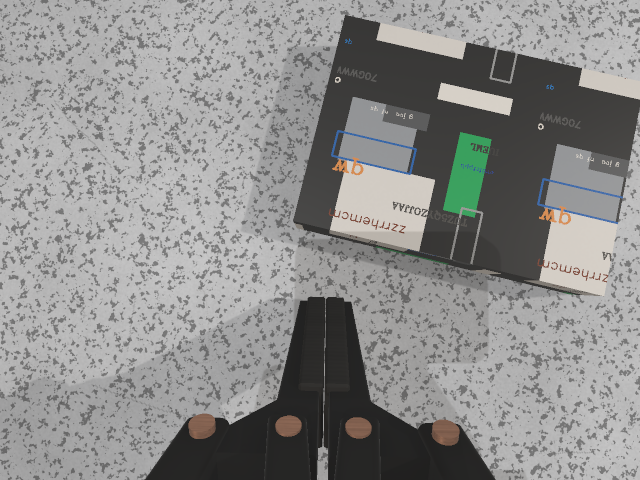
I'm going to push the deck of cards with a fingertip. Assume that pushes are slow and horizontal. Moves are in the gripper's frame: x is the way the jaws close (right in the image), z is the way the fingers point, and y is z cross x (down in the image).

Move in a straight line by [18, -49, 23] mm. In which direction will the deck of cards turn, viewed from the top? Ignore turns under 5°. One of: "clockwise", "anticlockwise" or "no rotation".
clockwise
